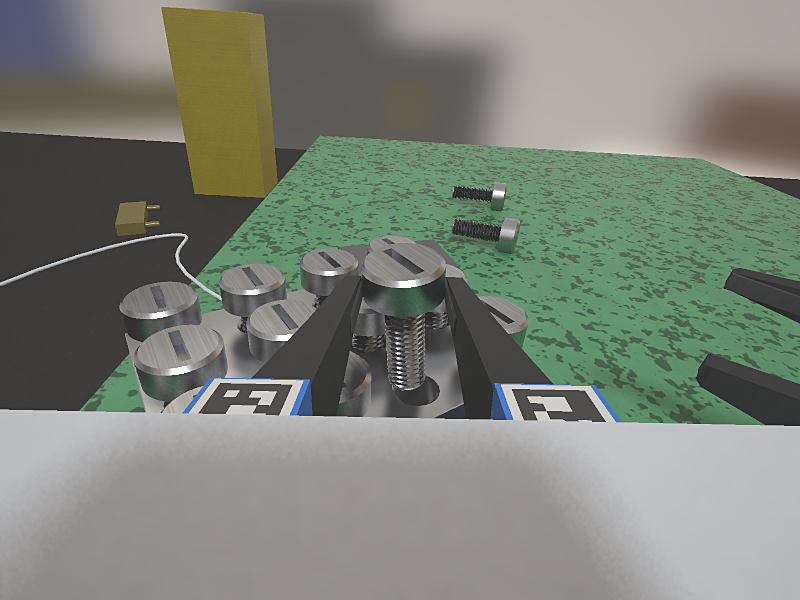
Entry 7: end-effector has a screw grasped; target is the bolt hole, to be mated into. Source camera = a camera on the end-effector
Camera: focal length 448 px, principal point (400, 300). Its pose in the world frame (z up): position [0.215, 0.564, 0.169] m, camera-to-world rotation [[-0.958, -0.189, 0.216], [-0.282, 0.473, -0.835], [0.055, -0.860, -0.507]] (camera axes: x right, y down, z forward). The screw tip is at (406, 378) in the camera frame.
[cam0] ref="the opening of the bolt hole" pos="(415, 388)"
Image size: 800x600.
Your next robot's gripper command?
Swing the screw's top 5 degrees right and 4 degrees away from the camera, pivoting on its lower end. Move the screw 4 mm right and 2 mm towards the camera. Then push it straight in.
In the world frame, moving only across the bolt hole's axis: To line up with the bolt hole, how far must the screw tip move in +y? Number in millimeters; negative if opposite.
+1
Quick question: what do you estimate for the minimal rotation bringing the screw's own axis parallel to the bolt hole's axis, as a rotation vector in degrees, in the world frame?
[5, -4, 0]
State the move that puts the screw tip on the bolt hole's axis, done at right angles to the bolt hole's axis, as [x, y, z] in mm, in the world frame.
[-4.6, 1.0, 0.0]
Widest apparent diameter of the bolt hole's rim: 41 px
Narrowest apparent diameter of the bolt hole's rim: 28 px
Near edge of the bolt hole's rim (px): (414, 403)
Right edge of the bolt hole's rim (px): (436, 390)
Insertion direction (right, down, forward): [-0.06, 0.86, 0.51]
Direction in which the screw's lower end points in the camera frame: [0.03, 0.82, 0.57]
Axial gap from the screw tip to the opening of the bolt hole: 4 mm
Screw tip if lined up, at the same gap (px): (416, 382)
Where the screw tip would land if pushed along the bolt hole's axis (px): (406, 384)
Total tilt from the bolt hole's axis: 6 degrees
